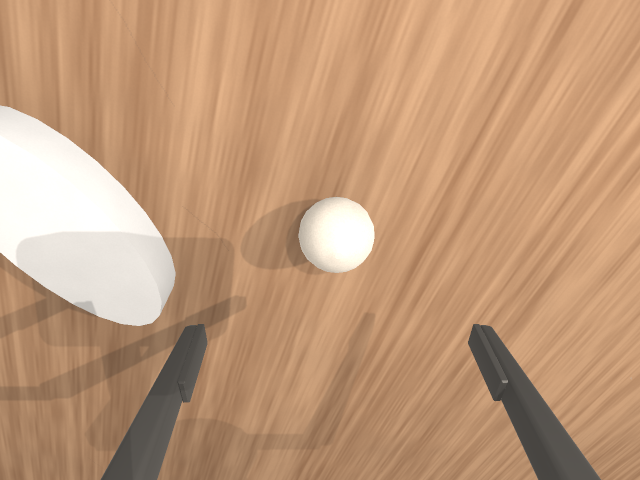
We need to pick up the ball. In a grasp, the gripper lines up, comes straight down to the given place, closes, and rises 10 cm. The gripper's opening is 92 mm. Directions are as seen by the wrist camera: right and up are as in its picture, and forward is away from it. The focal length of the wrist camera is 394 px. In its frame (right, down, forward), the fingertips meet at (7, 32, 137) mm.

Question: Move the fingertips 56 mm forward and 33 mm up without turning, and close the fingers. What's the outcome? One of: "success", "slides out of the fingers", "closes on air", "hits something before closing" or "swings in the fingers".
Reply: success

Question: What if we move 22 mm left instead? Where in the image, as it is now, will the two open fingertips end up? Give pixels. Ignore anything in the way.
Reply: (142, 333) and (407, 333)

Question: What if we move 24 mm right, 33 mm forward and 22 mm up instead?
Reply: (284, 264) and (497, 264)

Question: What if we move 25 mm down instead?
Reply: (206, 405) and (470, 404)

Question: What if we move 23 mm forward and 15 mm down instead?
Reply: (223, 355) and (448, 354)
